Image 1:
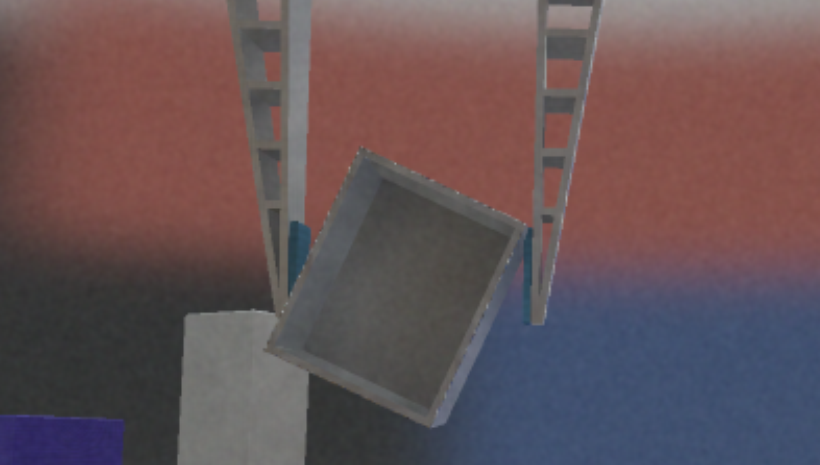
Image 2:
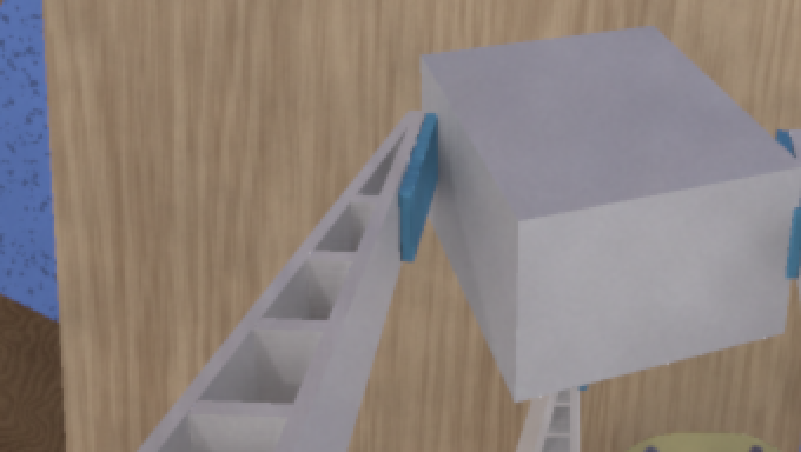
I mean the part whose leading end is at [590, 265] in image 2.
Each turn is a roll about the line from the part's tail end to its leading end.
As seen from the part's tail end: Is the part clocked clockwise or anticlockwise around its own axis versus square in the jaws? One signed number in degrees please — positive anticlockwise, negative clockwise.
24
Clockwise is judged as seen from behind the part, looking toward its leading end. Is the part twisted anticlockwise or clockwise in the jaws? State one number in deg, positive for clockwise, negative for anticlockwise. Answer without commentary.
-24
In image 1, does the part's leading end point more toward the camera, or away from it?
Toward
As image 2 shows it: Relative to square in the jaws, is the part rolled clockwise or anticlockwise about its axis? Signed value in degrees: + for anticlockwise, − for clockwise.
24
